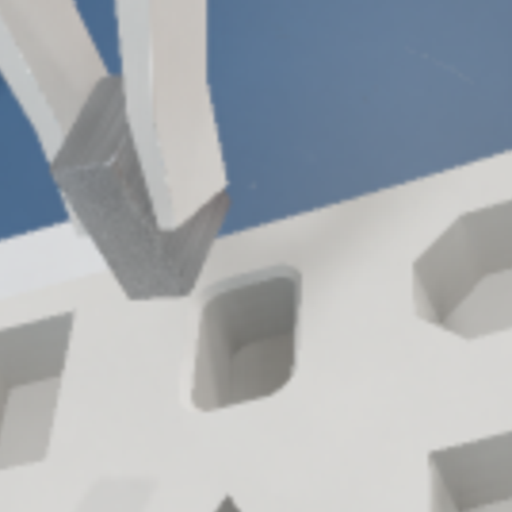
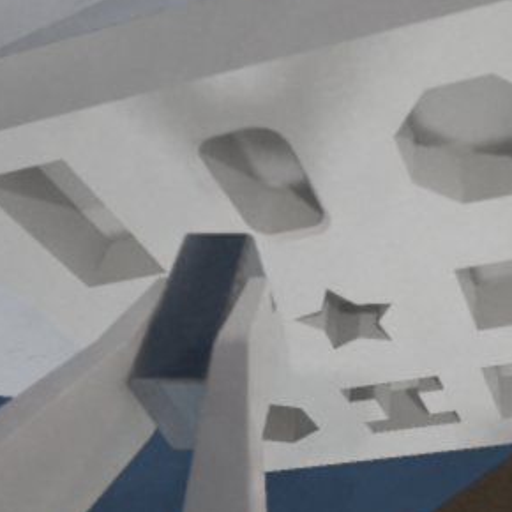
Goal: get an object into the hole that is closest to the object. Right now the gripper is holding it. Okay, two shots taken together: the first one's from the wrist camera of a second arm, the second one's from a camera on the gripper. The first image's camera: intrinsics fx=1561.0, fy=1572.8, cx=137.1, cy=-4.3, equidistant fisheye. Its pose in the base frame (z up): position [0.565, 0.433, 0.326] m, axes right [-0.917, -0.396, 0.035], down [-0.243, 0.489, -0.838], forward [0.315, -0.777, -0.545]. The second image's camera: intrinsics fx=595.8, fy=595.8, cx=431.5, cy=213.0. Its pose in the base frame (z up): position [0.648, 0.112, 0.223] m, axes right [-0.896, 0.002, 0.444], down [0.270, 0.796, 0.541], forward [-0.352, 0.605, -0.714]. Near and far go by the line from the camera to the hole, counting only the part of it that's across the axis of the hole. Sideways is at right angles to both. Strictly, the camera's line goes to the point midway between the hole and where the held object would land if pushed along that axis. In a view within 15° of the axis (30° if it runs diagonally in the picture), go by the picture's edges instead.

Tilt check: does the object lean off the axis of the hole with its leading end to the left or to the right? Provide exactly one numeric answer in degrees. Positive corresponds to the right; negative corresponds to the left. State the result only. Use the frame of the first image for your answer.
0
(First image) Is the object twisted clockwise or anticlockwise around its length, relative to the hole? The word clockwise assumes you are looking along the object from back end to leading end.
clockwise
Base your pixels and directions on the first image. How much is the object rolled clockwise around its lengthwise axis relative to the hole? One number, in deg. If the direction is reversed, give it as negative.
15
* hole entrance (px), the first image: (241, 336)
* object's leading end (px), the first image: (181, 250)
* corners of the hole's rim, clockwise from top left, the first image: (198, 291), (294, 265), (288, 384), (184, 410)
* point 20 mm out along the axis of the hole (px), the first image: (203, 271)
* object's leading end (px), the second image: (233, 272)
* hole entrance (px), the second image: (263, 190)
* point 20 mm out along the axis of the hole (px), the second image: (246, 246)
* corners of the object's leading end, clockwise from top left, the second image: (186, 232), (251, 232), (274, 307), (217, 307)
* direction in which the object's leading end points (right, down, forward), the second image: [0.00, -0.71, 0.71]
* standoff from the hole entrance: 27.3 mm
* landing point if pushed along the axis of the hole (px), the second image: (257, 192)
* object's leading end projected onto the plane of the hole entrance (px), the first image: (233, 339)
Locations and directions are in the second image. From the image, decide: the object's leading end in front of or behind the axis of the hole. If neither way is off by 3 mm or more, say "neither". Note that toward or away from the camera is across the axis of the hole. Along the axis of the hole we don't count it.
neither
